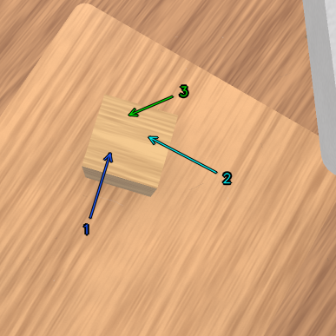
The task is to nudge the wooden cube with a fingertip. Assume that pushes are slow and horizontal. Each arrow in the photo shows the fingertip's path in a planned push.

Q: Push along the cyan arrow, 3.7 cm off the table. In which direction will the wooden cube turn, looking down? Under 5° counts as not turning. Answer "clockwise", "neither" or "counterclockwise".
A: counterclockwise

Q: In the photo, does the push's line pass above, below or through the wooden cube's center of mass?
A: Above it

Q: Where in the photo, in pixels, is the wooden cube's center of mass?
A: [128, 148]

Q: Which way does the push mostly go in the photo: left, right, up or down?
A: left
